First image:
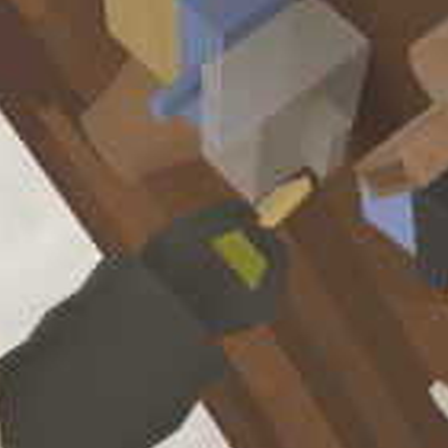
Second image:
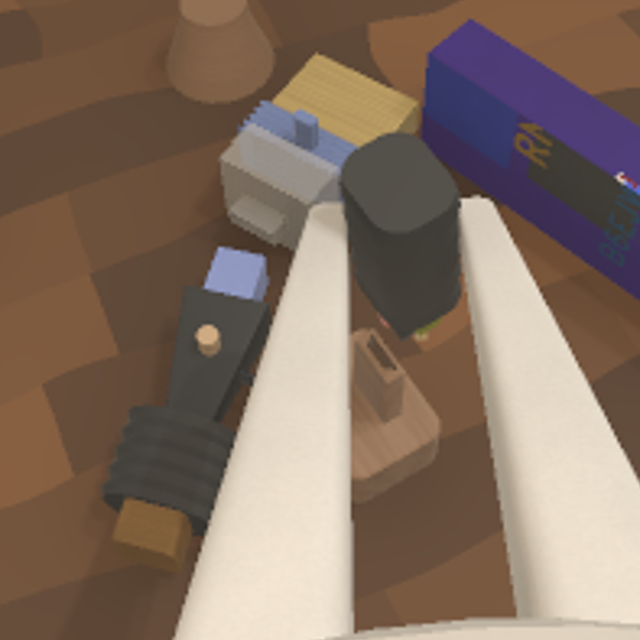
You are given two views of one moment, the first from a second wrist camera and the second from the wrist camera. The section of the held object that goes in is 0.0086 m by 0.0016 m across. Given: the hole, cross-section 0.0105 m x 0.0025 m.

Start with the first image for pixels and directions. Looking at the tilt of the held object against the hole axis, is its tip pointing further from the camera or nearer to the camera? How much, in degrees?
0.6 deg nearer
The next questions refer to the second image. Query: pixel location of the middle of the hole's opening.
[380, 354]
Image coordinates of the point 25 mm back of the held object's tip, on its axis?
[406, 268]
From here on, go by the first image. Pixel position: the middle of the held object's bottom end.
[296, 187]
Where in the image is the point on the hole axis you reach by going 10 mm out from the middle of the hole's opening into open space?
[324, 226]
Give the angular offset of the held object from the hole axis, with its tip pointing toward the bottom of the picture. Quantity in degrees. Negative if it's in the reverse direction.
-6.4
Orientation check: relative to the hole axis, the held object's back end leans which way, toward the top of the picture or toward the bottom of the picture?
down
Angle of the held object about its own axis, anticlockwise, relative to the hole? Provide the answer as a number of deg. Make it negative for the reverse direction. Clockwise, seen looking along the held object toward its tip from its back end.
-0.2
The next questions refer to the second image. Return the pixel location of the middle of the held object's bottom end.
[412, 326]
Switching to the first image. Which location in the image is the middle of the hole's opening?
[387, 176]
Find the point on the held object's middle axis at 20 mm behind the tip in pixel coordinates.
[166, 314]
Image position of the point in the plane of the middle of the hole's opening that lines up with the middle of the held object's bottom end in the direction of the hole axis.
[370, 130]
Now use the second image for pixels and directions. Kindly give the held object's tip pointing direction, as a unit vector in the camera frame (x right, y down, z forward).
[0.05, 0.52, 0.85]
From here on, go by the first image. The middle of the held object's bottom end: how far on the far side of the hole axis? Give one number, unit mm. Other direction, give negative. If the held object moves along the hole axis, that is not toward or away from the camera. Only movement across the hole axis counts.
-3.7
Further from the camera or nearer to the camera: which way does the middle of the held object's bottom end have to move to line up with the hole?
further
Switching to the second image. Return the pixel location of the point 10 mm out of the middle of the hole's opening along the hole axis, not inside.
[381, 331]
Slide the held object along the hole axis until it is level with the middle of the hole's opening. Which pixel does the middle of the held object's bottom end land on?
[409, 352]
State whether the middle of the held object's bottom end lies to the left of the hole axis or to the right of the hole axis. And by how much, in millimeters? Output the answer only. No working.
6.2 mm right
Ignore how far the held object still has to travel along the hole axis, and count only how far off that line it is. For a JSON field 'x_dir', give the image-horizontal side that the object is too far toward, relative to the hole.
right
